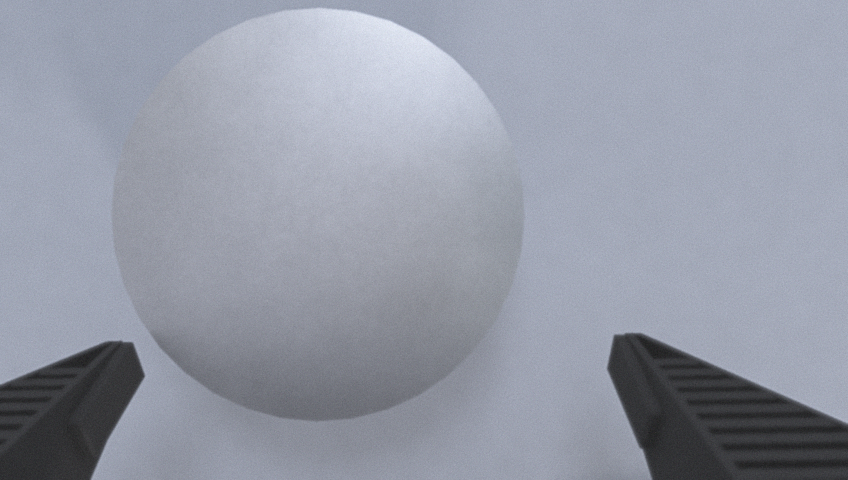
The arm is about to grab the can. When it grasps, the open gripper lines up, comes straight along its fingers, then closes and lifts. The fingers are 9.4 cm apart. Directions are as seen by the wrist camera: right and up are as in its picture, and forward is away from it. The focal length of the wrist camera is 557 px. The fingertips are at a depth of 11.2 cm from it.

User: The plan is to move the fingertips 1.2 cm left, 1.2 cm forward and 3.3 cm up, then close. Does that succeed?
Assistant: Yes

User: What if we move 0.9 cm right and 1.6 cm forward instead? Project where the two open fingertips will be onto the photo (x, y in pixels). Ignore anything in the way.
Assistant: (216, 343) and (625, 336)

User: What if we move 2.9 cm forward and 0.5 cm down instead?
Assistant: (199, 351) and (571, 345)
